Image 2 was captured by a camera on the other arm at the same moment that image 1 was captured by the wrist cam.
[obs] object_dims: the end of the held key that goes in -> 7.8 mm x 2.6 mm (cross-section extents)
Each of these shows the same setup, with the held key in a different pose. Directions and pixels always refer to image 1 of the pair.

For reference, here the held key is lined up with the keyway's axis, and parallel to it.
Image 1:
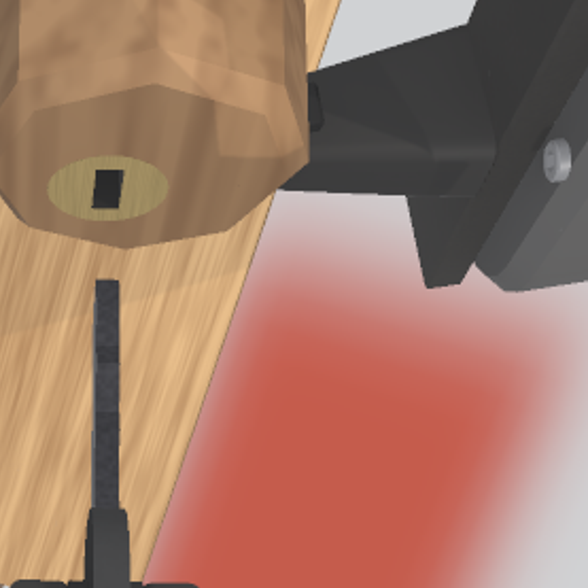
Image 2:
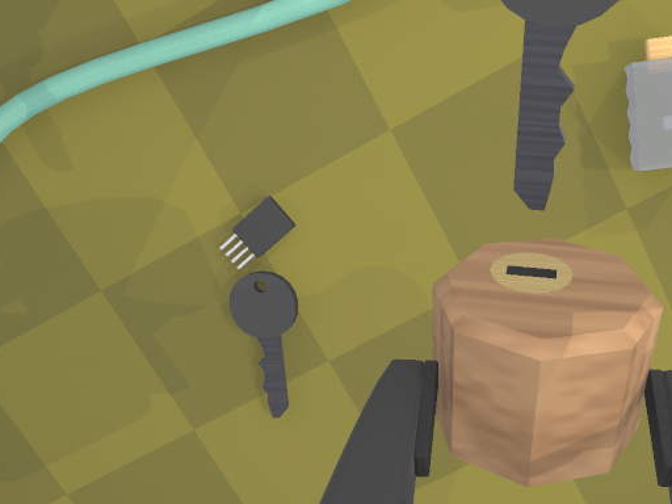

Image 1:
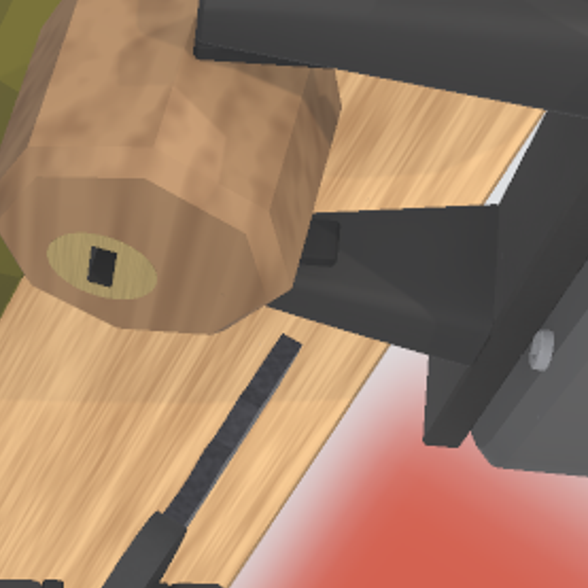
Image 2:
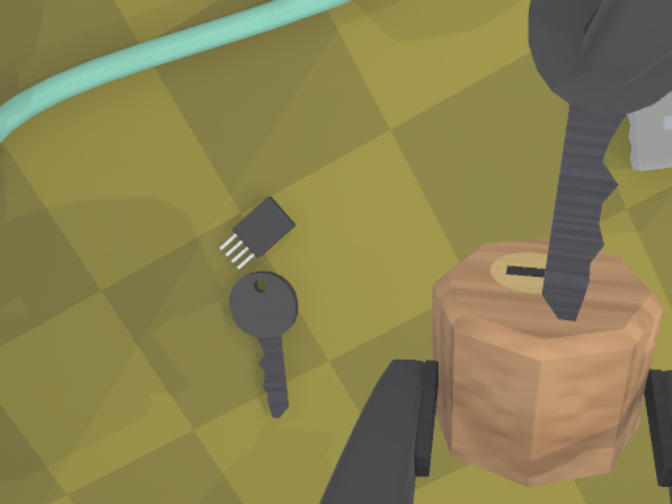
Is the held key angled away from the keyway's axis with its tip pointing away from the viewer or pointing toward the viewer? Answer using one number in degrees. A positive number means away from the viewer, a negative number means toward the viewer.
2.7

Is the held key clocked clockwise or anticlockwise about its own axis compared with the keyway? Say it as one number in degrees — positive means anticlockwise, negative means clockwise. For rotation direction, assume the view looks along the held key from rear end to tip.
0.0

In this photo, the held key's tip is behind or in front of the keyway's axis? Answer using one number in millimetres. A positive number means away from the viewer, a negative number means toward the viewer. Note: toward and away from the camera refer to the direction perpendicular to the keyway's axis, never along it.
-5.8

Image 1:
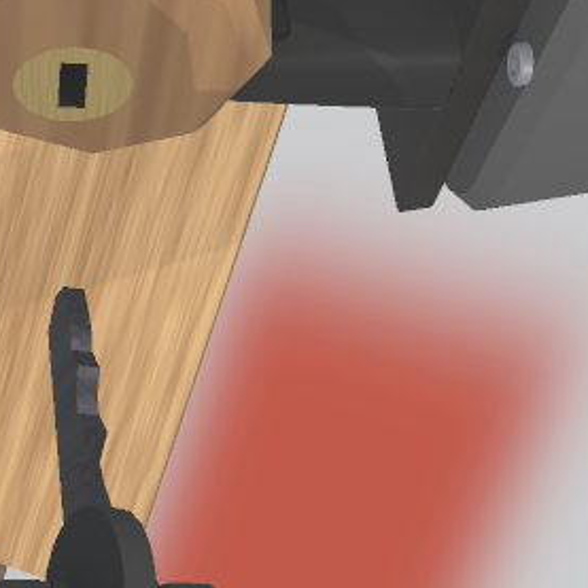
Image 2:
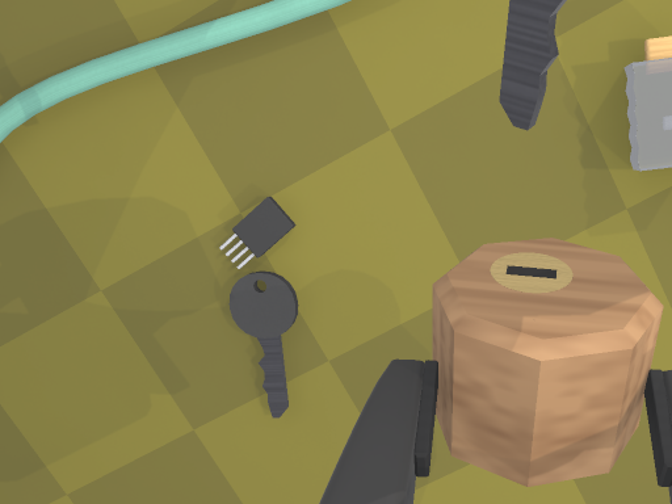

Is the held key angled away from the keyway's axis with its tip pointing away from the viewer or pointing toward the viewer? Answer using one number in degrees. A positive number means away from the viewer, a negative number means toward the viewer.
3.1

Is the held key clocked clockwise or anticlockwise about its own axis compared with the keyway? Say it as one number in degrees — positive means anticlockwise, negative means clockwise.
-21.3

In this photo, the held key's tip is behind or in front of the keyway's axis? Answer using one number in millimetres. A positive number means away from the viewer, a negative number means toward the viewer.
3.0
